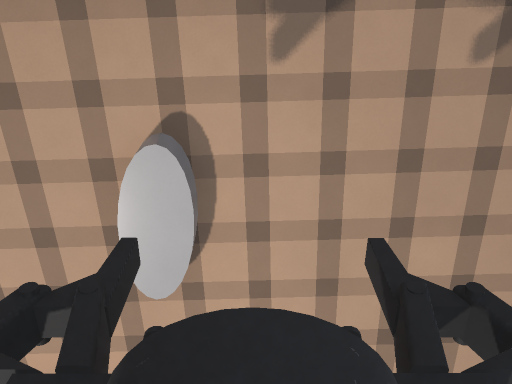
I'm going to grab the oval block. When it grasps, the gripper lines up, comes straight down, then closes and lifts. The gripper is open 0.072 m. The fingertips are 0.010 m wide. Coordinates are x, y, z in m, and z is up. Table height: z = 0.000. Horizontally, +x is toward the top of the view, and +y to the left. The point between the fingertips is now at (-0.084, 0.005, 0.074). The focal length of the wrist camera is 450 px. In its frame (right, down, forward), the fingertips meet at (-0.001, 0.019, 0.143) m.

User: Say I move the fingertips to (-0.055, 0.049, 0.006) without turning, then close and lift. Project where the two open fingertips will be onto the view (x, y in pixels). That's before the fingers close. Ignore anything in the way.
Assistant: (64, 106) and (234, 106)

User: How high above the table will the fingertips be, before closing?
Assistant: 0.006 m

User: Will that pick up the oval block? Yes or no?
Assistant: No

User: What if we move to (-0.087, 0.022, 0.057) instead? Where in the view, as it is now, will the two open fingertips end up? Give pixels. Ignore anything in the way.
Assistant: (102, 231) and (306, 231)
